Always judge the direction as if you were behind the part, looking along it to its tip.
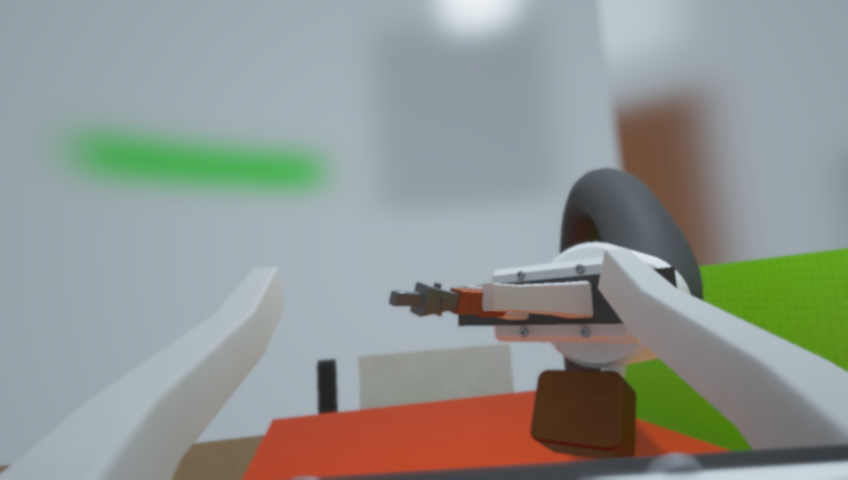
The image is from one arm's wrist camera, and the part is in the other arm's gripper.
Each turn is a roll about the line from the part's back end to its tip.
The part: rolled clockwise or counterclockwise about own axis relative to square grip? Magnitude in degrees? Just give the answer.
Counterclockwise, 19.8 degrees
